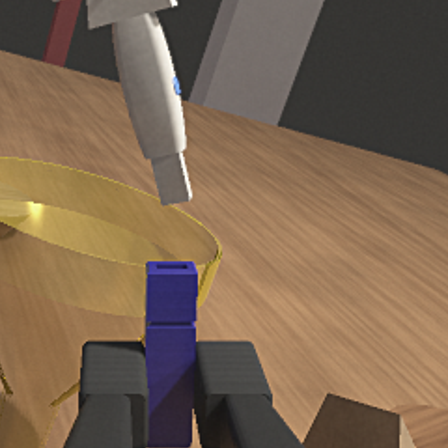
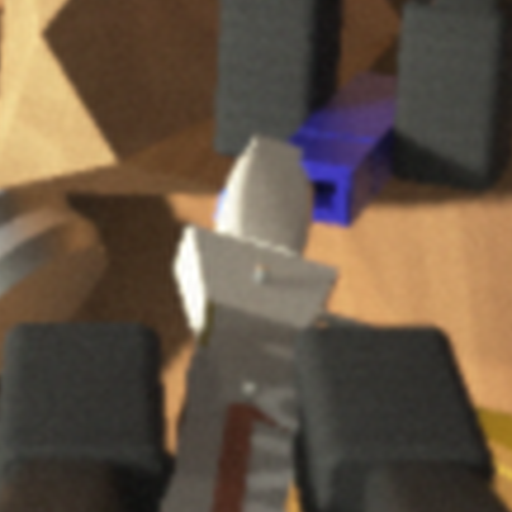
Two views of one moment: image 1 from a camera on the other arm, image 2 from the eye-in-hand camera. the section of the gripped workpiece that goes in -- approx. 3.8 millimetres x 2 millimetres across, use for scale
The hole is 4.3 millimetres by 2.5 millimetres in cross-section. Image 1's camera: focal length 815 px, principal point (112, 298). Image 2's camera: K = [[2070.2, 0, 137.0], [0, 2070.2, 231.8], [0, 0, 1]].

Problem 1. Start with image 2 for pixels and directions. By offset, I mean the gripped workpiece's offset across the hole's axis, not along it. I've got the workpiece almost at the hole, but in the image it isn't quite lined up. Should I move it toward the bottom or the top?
bottom

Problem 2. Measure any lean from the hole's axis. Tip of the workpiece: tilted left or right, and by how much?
Left by 15°

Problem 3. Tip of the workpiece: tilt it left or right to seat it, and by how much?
Right by 15°

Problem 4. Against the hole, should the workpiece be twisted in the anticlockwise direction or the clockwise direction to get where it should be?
anticlockwise

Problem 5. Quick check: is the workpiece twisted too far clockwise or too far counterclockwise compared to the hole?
clockwise

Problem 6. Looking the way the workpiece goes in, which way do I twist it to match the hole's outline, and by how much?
Counterclockwise, 15°

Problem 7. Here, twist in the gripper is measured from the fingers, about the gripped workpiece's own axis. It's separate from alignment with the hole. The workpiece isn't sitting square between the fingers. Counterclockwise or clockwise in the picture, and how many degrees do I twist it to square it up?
Counterclockwise, 15°

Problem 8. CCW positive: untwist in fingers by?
+15°
